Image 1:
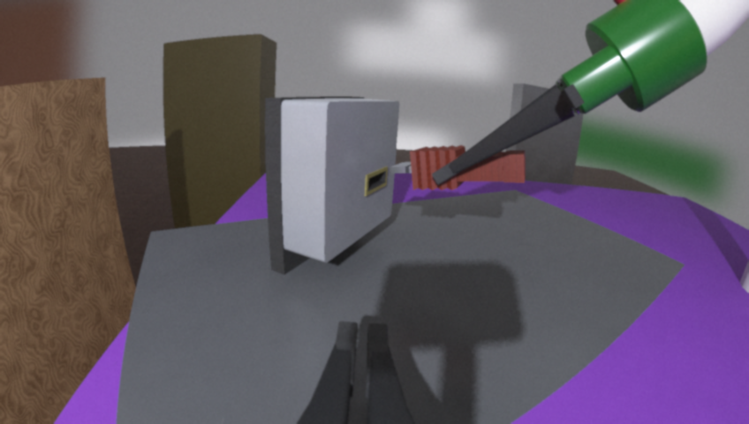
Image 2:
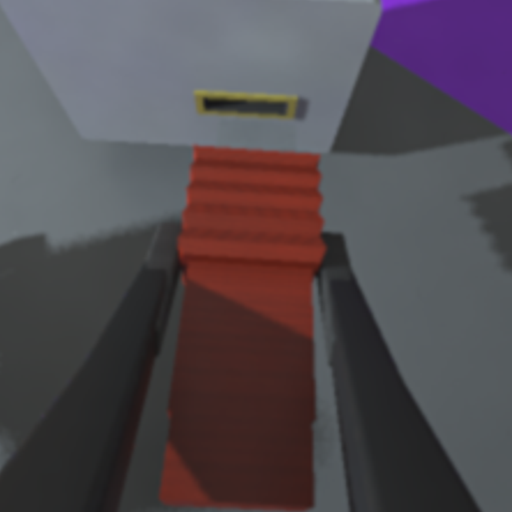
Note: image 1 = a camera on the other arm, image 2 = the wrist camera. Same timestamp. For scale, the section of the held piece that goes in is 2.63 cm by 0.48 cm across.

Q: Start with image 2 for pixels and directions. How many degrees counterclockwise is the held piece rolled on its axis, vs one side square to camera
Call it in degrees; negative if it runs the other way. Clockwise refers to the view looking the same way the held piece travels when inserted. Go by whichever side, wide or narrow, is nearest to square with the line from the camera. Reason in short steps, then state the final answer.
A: Across its leading end, its midline runs from (221, 122) to (293, 127)
Square to the camera, that would run from (221, 123) to (293, 127)
So it's rolled about 2° clockwise
Answer: -2
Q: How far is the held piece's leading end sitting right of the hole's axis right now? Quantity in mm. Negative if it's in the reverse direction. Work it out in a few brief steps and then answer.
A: Leading end at (257, 125), hole at (245, 106)
Gap along the axis ≈ 13.1 mm
Pushed straight in, it lands at (259, 92)
Its miss has a component of 12.8 px right
Scale that way ≈ 2.71 px/mm
Offset = 12.8 / 2.71 = 4.7 mm
Answer: +4.7
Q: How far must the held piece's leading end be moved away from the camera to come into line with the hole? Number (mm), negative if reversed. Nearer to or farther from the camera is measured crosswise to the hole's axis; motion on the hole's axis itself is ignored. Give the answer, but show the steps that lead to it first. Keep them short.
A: Image 2: leading end at (257, 125), hole at (245, 106)
Image 1: leading end at (396, 167), hole at (377, 180)
Let g be the gap along the axis, d the offset away from image 2's camera, and s the offset to the right in image 2
s ≈ 4.7 mm
In image 2 it looks 5.9 mm out along the axis: 0.88 g + 0.48 d - 0.01 s = 5.9
In image 1 it looks -12.5 mm across the axis (down is positive): 0.96 d - 0.27 s = -12.5
Solving: g = 13.1 mm, d = -11.7 mm
Answer: +11.7
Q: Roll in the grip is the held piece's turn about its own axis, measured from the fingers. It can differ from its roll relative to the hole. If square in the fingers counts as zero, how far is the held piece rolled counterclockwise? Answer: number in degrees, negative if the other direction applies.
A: -1
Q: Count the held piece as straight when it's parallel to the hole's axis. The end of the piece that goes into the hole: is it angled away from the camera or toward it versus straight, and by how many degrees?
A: Away from the camera, 11°
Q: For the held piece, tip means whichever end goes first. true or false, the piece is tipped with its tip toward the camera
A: false
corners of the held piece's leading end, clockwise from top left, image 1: (389, 167), (402, 162), (402, 168), (390, 173)
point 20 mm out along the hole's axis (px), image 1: (401, 185)
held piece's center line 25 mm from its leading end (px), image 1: (427, 166)
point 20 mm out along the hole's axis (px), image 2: (241, 156)
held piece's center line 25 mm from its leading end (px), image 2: (253, 190)
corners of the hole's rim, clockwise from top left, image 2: (205, 99), (285, 103), (284, 114), (206, 109)
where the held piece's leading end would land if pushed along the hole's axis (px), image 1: (381, 165)
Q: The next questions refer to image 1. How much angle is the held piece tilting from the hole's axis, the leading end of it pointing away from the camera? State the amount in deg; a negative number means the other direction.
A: +3
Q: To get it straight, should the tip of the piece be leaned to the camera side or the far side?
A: Lean it 3° to the camera side.
